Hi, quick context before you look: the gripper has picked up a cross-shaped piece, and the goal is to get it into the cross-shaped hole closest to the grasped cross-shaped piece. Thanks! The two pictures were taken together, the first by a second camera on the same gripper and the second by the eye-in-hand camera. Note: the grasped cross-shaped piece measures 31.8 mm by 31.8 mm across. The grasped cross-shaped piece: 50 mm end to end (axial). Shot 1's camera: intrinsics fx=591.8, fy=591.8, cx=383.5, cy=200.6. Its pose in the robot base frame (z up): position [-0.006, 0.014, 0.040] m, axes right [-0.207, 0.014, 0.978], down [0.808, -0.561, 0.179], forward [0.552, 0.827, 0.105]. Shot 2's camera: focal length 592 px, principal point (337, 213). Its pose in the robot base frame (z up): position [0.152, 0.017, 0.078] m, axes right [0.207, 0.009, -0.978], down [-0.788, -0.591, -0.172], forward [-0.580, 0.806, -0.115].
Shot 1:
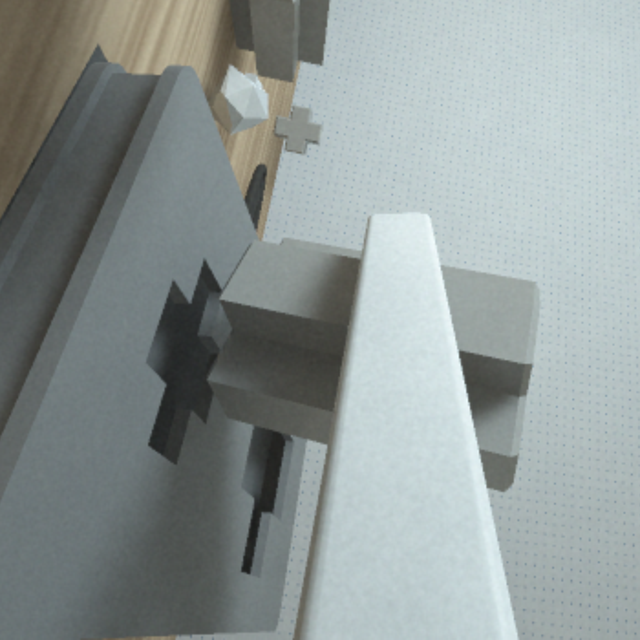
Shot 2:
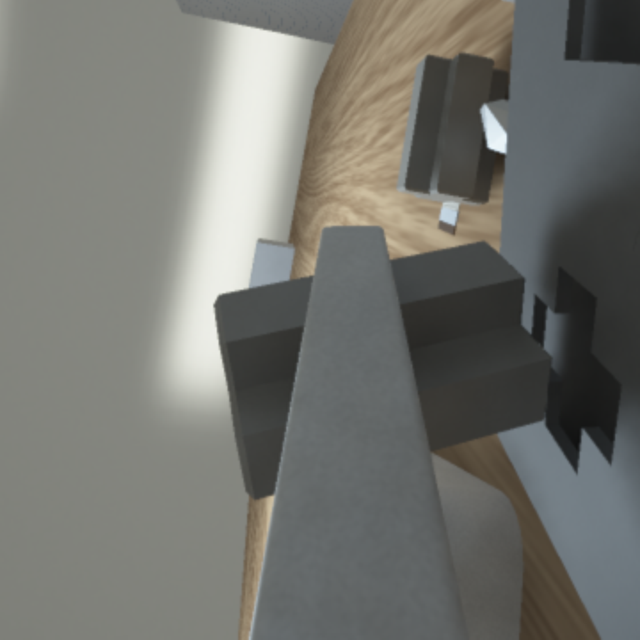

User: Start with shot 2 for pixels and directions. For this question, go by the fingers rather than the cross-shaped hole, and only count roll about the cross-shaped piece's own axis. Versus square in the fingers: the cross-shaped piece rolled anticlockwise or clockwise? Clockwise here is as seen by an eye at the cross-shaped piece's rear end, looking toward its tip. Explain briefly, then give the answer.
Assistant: Across its tip, its midline runs from (499, 391) to (508, 262)
Square in the fingers, that would run from (493, 383) to (515, 269)
So it's rolled about 9° anticlockwise
Answer: anticlockwise
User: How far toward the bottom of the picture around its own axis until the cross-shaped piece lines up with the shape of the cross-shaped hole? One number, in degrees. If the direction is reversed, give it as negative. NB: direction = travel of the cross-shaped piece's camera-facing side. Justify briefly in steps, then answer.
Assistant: Across its tip, its midline runs from (499, 391) to (508, 262)
Matched to the cross-shaped hole, that would run from (505, 399) to (500, 256)
So it's rolled about 10° toward the bottom of the picture
Answer: -10
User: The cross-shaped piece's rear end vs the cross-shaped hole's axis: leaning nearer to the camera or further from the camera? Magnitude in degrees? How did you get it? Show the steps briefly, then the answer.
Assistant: If it were straight, the cross-shaped piece would be seen about 72° from end-on
It's seen about 65° from end-on
Its rear end leans 72 - 65 = 7° nearer to the camera, so its tip points further from the camera
Answer: nearer, 7°
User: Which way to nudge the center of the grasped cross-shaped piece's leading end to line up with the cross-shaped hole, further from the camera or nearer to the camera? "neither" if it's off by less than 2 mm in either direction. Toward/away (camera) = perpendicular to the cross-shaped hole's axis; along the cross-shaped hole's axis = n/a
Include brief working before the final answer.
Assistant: Shot 2: tip at (503, 330), cross-shaped hole at (567, 368)
Shot 1: tip at (252, 321), cross-shaped hole at (190, 357)
Let g be the gap along the axis, d the offset away from shot 2's camera, and s the offset downward in shot 2
s ≈ -7.0 mm
In shot 2 it looks 10.1 mm out along the axis: 0.92 g + 0.39 d + 0.01 s = 10.1
In shot 1 it looks -7.3 mm across the axis (down is positive): -0.98 d + 0.18 s = -7.3
Solving: g = 8.4 mm, d = 6.2 mm
Answer: nearer
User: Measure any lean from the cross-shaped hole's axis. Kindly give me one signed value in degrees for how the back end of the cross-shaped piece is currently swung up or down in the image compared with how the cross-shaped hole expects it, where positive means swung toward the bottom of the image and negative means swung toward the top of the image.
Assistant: +10°
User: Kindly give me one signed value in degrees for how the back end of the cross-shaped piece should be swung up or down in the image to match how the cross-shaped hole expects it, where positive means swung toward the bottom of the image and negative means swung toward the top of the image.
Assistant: -10°
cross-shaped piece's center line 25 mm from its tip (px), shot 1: (380, 349)
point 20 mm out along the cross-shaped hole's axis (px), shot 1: (303, 366)
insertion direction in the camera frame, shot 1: [-1.00, -0.05, 0.07]
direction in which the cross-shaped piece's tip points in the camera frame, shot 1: [-0.96, -0.15, 0.25]
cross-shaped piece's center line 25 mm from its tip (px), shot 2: (374, 361)
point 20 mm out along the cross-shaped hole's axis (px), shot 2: (453, 374)
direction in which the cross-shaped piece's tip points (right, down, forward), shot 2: [0.96, -0.18, 0.20]
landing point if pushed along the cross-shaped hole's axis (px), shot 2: (548, 328)
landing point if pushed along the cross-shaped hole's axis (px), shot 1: (208, 318)
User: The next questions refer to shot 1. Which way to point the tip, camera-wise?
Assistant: Toward the camera.
